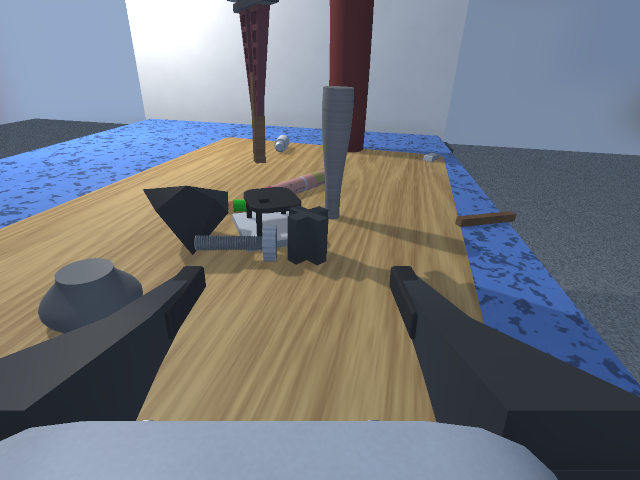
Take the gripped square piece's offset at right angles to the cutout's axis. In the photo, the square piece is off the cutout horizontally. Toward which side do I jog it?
The right side
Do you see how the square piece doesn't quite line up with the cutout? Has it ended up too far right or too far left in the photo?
It's ended up too far left.
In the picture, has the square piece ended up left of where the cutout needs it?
Yes
